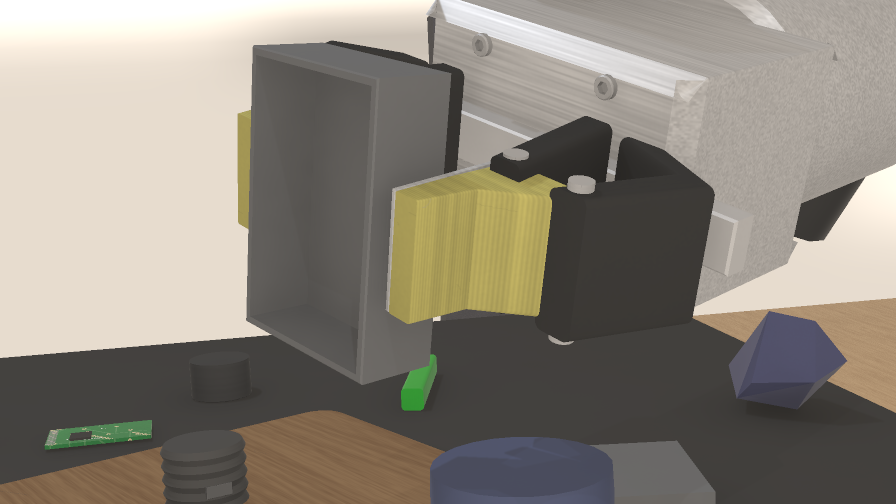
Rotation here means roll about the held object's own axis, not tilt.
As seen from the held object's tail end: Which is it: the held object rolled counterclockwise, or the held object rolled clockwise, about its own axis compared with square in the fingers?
clockwise

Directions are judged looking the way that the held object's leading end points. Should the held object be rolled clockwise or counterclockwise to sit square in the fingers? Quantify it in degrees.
counterclockwise, 6 degrees

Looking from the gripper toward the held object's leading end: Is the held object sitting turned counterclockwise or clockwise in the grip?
clockwise

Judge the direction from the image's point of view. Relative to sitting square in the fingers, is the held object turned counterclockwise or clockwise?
counterclockwise

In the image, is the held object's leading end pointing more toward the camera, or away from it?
toward
